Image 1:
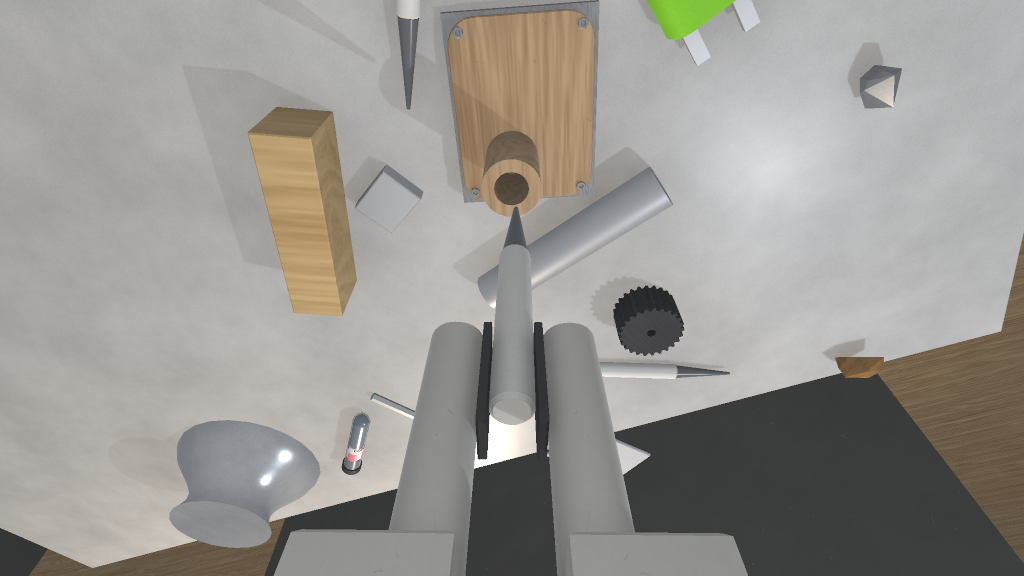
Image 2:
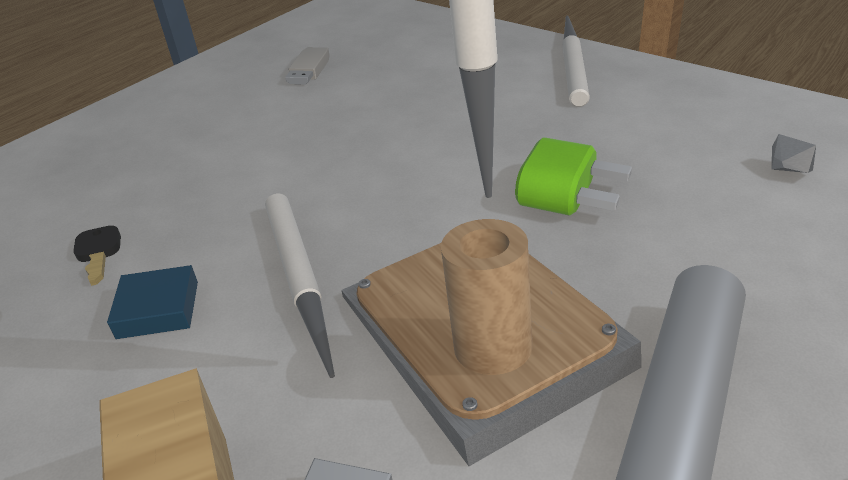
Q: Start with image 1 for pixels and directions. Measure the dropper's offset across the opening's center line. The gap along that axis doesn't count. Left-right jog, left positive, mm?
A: 2 mm
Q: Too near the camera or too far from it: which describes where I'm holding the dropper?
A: Too far from it.
